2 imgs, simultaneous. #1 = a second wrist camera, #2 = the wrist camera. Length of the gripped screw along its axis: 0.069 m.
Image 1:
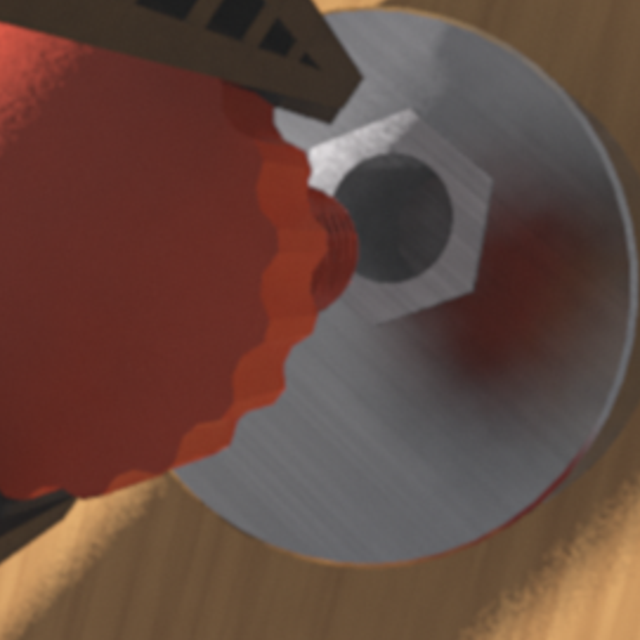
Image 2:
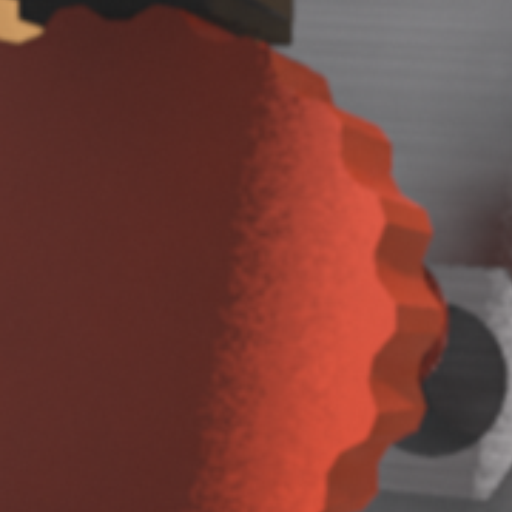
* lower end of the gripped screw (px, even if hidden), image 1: (295, 250)
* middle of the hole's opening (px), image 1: (389, 218)
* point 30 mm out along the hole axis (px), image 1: (326, 204)
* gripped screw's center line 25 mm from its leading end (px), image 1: (225, 250)
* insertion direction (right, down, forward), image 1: [0.30, 0.03, 0.95]
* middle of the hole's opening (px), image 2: (431, 379)
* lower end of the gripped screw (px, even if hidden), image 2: (371, 322)
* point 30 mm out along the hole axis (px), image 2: (372, 389)
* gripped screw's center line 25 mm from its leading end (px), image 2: (298, 317)
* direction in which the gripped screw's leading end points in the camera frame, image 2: [0.23, 0.02, 0.97]
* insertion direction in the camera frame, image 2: [0.20, 0.00, 0.98]
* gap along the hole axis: 30.1 mm
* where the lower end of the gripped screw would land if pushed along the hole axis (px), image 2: (430, 320)
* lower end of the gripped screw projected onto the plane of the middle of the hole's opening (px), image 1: (362, 258)
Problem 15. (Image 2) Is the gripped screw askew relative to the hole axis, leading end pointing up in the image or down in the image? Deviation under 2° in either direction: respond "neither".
neither
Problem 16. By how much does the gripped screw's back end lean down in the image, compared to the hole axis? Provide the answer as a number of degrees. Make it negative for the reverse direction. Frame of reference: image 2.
-1
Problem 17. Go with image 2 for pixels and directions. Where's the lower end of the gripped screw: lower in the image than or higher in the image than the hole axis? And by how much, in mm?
8.0 mm higher
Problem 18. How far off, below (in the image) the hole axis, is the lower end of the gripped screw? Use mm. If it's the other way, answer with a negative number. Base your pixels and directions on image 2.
-8.0
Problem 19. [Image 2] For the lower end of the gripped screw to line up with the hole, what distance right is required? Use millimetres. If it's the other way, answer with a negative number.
+0.1
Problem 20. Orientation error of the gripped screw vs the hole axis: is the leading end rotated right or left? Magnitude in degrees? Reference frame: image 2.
2° right
